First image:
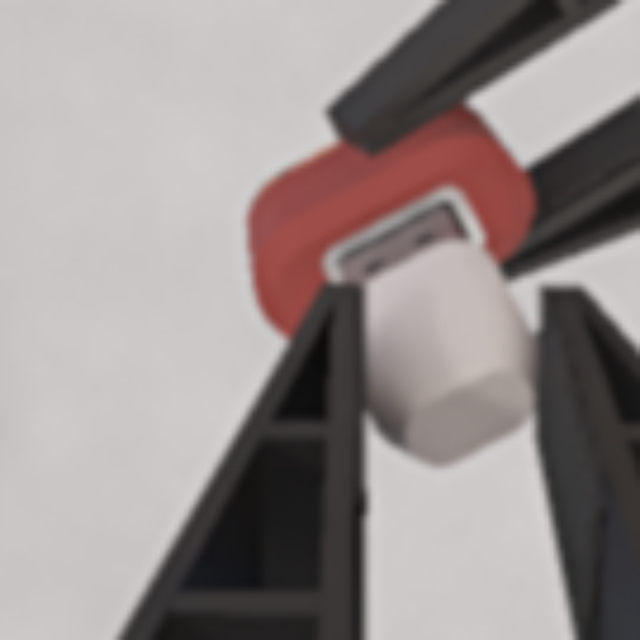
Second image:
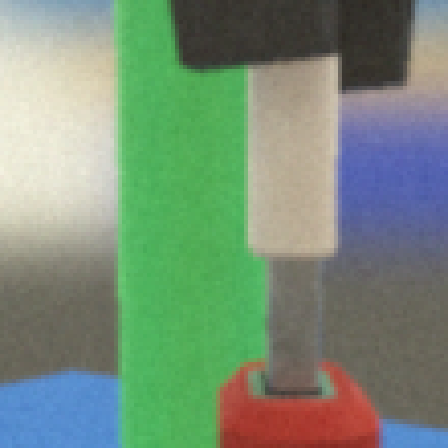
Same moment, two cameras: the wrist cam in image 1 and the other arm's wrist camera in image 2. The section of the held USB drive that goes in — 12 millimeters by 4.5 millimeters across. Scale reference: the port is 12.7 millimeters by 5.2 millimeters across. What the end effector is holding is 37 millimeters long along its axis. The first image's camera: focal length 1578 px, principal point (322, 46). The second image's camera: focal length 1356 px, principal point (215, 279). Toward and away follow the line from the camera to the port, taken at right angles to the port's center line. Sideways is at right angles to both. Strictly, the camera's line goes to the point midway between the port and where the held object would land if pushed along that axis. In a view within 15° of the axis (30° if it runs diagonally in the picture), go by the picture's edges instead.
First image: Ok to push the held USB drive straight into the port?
Yes. It's lined up and straight, so push it straight in.
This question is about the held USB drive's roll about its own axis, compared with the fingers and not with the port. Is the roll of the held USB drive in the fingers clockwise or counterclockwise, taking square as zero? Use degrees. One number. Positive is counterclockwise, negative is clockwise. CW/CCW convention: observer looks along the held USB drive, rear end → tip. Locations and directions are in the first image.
+28
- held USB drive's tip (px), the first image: (401, 253)
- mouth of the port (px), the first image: (404, 251)
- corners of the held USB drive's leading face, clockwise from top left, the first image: (337, 263), (445, 204), (466, 242), (358, 301)
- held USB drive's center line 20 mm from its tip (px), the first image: (434, 331)
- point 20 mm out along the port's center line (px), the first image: (437, 328)
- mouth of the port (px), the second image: (290, 383)
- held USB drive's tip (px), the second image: (290, 380)
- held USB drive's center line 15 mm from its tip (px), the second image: (291, 219)
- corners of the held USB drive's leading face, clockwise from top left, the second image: (263, 369), (310, 369), (319, 392), (268, 392)
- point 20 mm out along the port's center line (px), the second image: (291, 166)
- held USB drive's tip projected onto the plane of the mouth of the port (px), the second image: (290, 382)
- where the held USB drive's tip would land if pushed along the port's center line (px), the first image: (401, 252)
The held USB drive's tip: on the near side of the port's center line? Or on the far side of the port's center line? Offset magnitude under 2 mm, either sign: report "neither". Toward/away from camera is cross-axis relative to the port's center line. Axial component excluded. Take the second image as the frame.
neither
